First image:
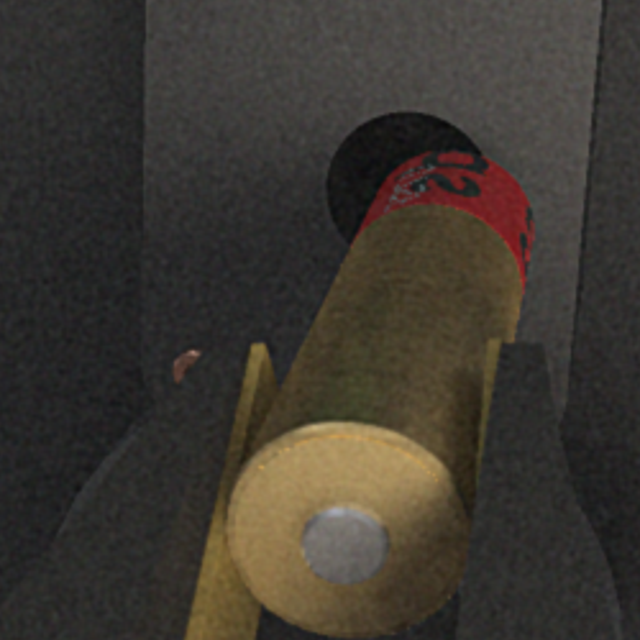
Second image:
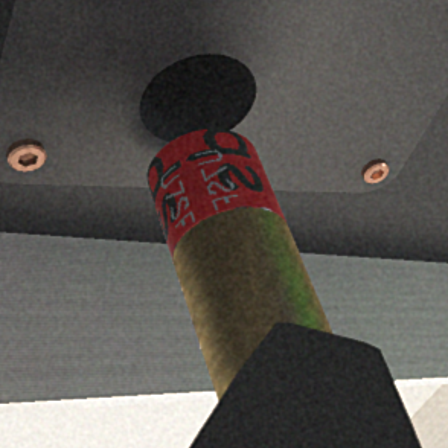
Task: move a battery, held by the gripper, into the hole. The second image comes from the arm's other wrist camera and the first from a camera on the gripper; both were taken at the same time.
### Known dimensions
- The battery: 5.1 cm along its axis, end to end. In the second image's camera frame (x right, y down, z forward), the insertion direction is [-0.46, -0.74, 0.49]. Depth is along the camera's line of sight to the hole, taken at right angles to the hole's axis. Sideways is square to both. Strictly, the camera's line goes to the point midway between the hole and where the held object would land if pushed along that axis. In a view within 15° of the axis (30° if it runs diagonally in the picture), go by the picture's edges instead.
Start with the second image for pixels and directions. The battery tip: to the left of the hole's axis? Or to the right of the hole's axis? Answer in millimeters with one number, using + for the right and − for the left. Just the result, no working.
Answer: -3

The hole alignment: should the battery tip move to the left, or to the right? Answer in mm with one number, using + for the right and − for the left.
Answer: +3

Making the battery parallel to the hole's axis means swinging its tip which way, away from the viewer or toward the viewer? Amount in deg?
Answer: Toward, 2 degrees

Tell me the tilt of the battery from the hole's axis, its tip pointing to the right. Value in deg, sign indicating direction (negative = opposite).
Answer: +3

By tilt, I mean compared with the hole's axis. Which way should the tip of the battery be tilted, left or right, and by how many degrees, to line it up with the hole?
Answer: Left, 3 degrees

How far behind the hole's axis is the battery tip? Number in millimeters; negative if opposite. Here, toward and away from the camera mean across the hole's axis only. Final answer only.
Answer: +4

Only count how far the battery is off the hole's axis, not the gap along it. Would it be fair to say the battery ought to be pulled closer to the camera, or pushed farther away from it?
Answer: pulled
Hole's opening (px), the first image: x=410, y=192
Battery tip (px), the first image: x=453, y=225
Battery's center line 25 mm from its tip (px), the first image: x=411, y=348
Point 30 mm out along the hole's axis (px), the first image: x=347, y=307
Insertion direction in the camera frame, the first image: [0.00, -0.26, 0.97]
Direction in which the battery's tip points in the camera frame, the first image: [-0.01, -0.31, 0.95]
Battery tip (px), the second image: x=203, y=167
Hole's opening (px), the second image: x=199, y=100
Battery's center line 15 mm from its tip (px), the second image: x=235, y=254
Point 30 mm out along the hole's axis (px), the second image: x=282, y=273
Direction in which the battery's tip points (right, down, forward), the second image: [-0.41, -0.75, 0.52]
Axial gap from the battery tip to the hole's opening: 7 mm
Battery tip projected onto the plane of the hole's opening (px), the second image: x=185, y=128
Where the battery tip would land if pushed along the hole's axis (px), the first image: x=463, y=201

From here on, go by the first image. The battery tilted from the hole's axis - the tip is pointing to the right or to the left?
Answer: Left
